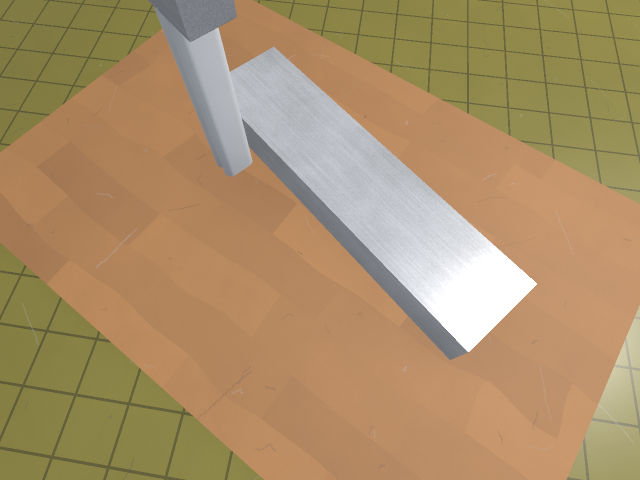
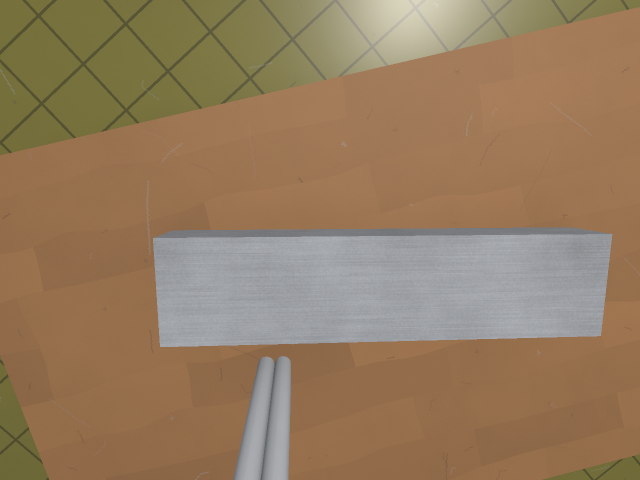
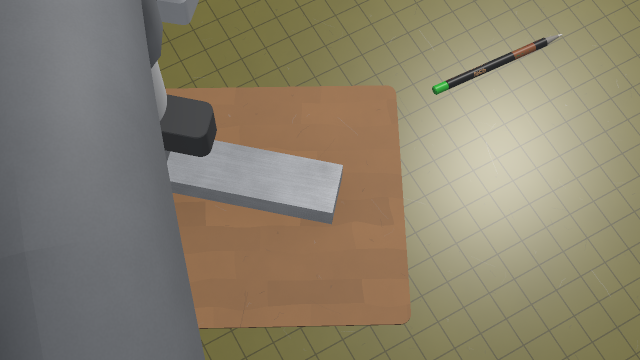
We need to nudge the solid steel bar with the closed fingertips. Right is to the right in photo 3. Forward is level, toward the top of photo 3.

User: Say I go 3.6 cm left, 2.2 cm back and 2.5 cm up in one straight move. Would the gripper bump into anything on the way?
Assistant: No.
